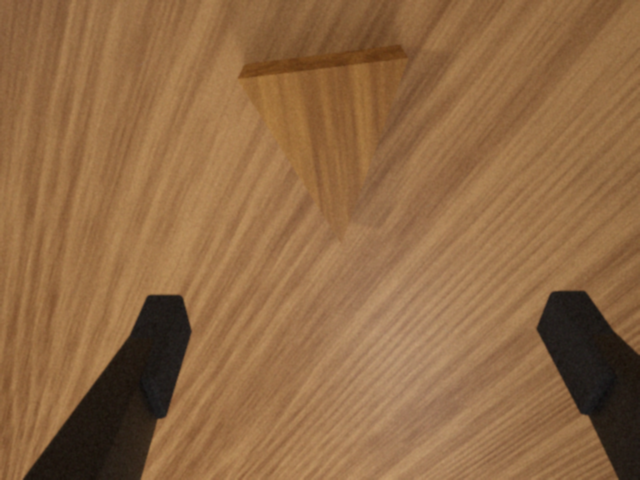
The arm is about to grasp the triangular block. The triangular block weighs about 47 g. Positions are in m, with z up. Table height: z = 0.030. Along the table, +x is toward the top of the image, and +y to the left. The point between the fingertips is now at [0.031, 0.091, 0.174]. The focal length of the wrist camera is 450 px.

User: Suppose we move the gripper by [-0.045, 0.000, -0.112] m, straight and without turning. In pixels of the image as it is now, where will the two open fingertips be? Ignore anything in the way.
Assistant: [257, 216] and [425, 214]

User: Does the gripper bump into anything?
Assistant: No

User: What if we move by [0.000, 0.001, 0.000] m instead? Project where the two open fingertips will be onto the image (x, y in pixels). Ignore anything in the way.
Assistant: [183, 313] and [537, 310]

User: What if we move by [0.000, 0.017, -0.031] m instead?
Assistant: [155, 237] and [441, 235]

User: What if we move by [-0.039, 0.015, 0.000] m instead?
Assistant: [160, 411] and [451, 408]

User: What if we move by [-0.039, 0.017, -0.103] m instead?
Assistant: [216, 215] and [392, 213]
